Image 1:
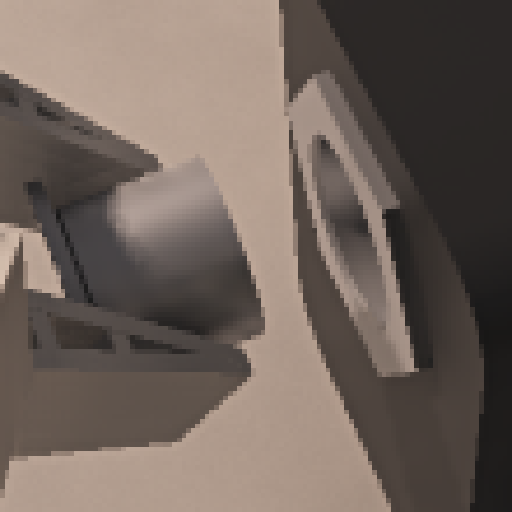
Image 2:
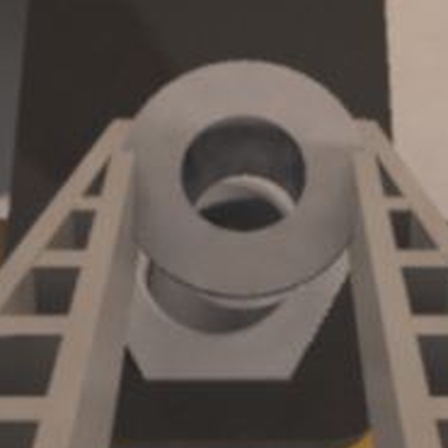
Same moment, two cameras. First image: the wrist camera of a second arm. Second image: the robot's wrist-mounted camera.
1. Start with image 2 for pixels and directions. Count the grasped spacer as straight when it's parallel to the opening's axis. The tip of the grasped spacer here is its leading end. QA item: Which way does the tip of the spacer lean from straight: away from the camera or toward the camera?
The tip leans 2° toward the camera.
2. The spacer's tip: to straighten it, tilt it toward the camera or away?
Away, by 2°.
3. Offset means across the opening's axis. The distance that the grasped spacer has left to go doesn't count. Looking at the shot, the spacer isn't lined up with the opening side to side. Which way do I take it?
Left
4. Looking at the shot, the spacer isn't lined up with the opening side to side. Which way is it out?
Right
